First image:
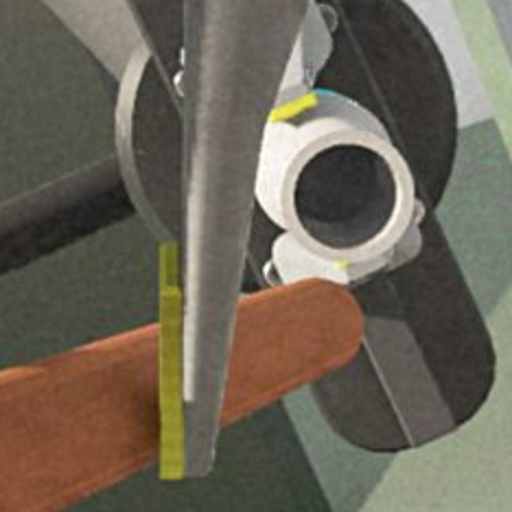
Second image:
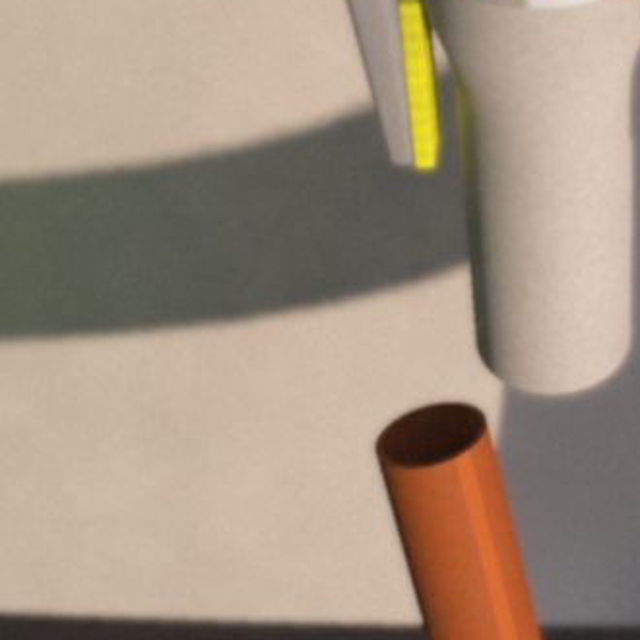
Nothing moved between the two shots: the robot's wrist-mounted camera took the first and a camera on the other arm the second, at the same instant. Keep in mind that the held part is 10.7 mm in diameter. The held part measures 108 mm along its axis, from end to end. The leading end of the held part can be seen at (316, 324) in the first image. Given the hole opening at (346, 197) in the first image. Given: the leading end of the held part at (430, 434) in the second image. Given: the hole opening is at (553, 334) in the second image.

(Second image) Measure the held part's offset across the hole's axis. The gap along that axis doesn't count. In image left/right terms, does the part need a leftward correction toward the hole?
No
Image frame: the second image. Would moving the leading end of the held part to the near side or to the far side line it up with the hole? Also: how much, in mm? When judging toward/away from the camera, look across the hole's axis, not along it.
8 mm to the far side
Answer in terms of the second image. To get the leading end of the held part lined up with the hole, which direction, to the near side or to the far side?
far side
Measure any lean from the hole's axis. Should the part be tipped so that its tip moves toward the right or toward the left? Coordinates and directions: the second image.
Its tip should move toward the right.
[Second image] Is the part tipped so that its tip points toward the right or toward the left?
Its tip points toward the left.
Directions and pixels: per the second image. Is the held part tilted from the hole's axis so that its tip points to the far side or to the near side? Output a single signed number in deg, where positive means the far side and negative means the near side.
17
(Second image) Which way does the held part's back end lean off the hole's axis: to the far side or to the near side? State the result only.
near side
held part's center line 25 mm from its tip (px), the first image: (247, 353)
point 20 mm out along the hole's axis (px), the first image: (361, 215)
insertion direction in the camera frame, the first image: [0.03, -0.17, 0.99]
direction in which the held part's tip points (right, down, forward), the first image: [0.35, -0.11, 0.93]
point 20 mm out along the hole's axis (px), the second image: (558, 470)
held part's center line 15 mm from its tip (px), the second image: (465, 566)
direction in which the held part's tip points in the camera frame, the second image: [-0.18, -0.92, -0.34]
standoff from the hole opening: 4 mm
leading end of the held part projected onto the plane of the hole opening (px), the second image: (428, 408)
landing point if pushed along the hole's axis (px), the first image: (314, 319)
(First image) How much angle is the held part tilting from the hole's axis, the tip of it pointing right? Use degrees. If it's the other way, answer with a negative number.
19
